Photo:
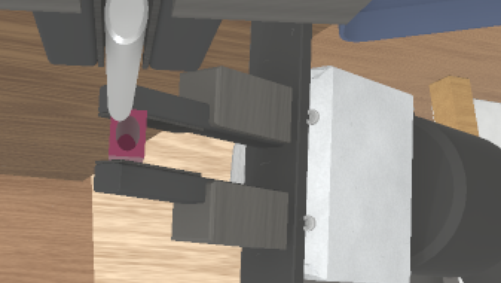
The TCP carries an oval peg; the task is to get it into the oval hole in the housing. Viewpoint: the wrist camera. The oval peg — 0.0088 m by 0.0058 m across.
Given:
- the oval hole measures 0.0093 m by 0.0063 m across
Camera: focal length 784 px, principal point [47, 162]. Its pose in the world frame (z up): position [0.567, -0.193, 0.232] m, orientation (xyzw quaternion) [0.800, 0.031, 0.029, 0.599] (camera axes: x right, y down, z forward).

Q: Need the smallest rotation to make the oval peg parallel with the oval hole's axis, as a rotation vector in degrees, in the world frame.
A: [-2, 0, 0]
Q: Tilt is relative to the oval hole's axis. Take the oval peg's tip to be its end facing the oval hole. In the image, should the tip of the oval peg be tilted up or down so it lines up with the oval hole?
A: down
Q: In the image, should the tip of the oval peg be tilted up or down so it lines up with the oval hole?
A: down
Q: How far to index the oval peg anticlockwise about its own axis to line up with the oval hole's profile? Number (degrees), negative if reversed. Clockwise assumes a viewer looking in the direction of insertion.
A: 0
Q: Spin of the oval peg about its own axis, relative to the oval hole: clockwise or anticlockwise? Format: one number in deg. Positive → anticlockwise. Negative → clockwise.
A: 0
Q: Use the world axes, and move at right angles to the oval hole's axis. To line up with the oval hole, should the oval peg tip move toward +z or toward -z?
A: +z
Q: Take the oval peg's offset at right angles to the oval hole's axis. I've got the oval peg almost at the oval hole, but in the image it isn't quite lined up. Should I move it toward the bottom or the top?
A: bottom
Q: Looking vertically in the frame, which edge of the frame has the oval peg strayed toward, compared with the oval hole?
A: The top edge
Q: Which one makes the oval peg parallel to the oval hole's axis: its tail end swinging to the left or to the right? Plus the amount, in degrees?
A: 0°
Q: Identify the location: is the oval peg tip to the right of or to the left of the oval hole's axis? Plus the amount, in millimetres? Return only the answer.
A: 2.1 mm left
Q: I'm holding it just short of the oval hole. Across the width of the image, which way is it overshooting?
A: To the left.
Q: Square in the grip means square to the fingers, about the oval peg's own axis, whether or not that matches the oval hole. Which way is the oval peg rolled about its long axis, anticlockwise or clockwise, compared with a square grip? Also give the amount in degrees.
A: 0°
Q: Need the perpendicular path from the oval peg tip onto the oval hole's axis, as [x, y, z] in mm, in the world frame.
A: [2.1, -0.3, 3.8]
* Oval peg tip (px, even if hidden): [120, 102]
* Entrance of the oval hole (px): [127, 132]
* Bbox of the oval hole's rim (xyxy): [115, 115, 140, 150]
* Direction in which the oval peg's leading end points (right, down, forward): [0.08, 0.08, 0.99]
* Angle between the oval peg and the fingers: 2°
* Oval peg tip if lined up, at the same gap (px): [129, 118]
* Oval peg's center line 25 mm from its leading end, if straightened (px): [121, 78]
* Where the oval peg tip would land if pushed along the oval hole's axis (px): [119, 118]
